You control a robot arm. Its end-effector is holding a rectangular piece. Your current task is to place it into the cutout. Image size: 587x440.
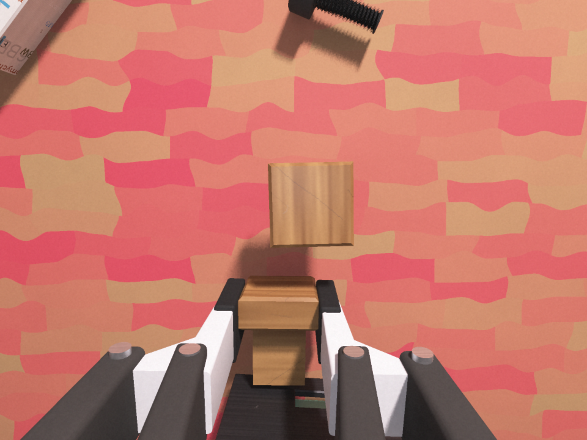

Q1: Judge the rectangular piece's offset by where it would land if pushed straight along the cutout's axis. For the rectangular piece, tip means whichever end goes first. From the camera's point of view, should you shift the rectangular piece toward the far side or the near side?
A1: The near side

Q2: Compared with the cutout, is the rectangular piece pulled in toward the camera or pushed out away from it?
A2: Pushed out

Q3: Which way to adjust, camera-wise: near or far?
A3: Near.

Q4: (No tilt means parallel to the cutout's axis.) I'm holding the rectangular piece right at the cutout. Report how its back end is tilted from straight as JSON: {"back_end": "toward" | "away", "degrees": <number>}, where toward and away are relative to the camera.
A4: {"back_end": "toward", "degrees": 1.7}

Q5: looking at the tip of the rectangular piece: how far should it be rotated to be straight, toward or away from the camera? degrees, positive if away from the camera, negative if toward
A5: -1.7°

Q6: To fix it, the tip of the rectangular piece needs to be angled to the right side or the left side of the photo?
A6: It needs to be angled to the left side.

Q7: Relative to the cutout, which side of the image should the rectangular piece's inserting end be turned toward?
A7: Left

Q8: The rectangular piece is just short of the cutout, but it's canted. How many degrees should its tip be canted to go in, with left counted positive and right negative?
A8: +2.8°

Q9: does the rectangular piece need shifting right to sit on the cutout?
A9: yes

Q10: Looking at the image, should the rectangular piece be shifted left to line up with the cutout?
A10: No
